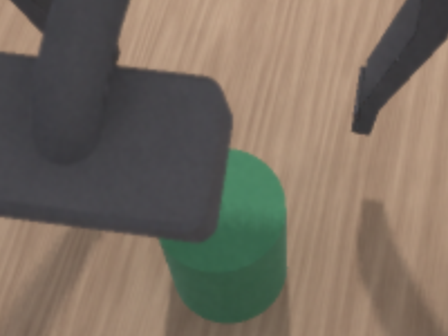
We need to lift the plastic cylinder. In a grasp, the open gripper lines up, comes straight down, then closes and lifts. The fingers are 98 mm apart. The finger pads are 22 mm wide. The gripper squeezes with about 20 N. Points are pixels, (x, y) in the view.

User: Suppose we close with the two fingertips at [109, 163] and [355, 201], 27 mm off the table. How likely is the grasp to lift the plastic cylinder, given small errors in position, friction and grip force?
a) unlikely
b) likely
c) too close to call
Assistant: c
